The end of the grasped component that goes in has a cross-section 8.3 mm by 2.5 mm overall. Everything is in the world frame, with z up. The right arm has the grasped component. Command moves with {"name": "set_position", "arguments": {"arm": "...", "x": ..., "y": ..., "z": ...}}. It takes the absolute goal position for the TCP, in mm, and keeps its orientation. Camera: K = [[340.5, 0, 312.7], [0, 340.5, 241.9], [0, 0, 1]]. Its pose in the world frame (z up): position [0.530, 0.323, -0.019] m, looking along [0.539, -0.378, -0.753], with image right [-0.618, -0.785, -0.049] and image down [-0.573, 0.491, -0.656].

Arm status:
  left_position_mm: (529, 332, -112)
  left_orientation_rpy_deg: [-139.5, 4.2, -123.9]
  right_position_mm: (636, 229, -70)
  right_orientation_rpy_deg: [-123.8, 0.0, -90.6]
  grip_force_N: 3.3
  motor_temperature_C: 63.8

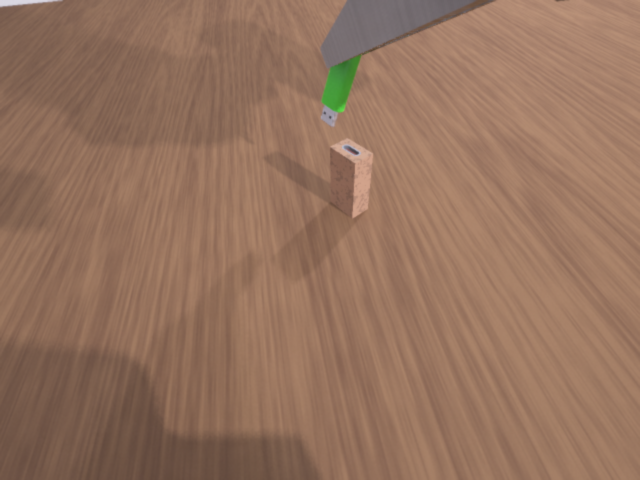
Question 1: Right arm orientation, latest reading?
[-123.8, 0.0, -90.6]
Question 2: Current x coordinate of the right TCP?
636
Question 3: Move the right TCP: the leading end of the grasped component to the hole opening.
{"name": "set_position", "arguments": {"arm": "right", "x": 621, "y": 229, "z": -77}}
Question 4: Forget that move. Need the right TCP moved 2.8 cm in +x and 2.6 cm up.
{"name": "set_position", "arguments": {"arm": "right", "x": 664, "y": 229, "z": -44}}
